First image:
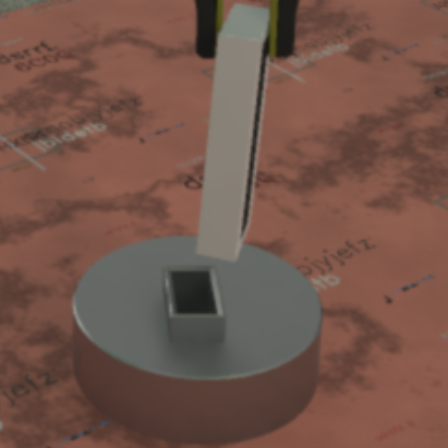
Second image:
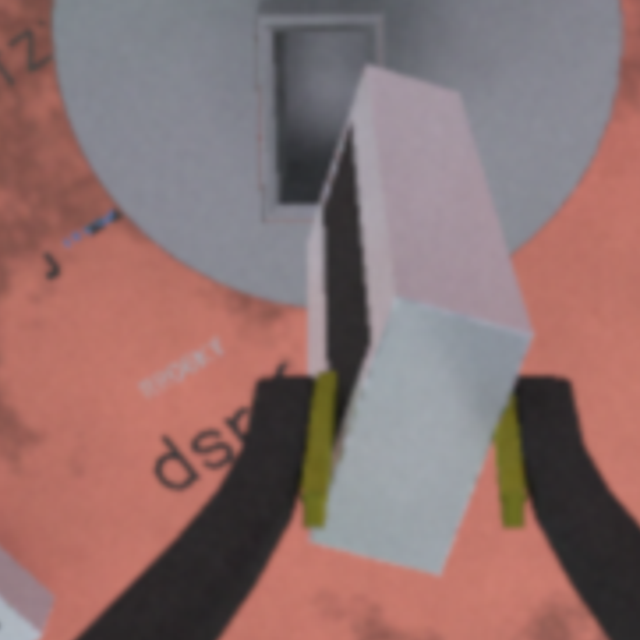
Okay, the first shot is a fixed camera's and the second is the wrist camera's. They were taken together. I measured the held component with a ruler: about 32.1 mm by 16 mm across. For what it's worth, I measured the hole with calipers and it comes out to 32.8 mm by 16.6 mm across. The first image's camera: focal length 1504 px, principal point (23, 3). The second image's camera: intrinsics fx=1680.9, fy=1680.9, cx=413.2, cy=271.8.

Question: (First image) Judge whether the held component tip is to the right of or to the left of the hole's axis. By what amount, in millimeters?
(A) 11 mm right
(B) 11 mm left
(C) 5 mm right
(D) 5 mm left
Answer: A
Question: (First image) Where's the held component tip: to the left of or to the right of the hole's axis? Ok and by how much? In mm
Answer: 11 mm right
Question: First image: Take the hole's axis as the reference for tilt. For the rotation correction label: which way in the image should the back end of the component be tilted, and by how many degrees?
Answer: Left, 3°
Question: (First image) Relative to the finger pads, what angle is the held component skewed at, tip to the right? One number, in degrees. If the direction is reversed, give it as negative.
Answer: -3
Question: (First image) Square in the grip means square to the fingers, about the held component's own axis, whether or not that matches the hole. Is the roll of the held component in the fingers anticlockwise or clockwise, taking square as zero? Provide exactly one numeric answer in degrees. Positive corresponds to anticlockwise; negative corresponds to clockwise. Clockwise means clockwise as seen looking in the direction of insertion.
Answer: -18
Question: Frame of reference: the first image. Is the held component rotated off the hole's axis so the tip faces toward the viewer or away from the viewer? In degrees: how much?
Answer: 0°
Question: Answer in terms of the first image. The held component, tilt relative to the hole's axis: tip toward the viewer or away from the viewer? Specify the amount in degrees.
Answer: 0°
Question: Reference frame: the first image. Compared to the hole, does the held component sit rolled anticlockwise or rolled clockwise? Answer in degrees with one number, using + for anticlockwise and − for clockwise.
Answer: -18
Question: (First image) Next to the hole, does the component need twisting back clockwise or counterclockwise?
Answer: counterclockwise
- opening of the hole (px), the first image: (193, 289)
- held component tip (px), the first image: (223, 238)
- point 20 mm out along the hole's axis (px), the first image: (195, 248)
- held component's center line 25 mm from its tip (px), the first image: (229, 185)
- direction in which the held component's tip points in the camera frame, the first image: [-0.04, 0.92, 0.39]
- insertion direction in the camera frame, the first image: [0.02, 0.92, 0.39]
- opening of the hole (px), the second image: (320, 122)
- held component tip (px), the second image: (382, 167)
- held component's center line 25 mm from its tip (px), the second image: (389, 218)
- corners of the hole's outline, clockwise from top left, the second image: (271, 33), (365, 33), (367, 208), (277, 208)
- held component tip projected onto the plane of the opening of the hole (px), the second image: (384, 124)
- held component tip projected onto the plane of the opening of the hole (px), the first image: (221, 289)
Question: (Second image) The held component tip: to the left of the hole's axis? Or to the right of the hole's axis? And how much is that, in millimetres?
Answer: 11 mm right
